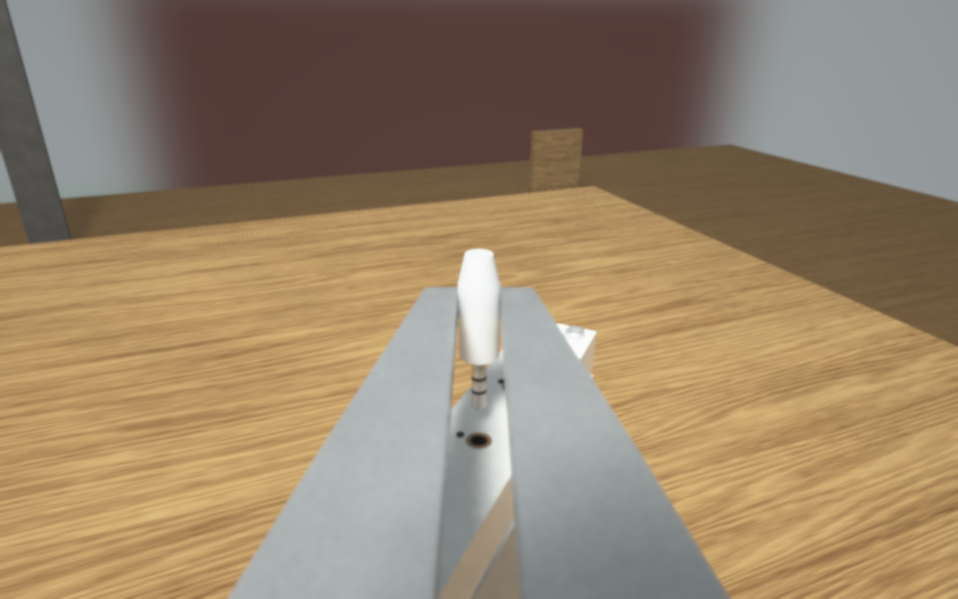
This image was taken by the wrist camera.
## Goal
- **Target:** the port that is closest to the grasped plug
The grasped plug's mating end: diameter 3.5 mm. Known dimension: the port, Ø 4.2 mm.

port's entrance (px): (478, 440)
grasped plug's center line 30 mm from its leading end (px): (479, 290)
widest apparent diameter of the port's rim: 18 px
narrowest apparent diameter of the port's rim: 11 px
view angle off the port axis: 53°
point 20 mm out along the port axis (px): (480, 367)
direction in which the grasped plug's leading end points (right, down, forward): [0.00, 0.92, 0.40]
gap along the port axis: 6.9 mm
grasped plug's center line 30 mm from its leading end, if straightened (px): (480, 291)
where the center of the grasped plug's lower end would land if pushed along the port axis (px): (478, 430)
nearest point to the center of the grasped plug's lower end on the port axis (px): (479, 416)
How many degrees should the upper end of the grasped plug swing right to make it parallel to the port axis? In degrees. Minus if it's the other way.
1
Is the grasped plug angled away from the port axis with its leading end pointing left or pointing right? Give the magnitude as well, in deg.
right, 1°
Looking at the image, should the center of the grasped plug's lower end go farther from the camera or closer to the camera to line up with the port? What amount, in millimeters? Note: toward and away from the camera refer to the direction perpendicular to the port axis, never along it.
closer, 4.0 mm
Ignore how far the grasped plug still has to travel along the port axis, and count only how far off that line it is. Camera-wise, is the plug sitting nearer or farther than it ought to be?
farther
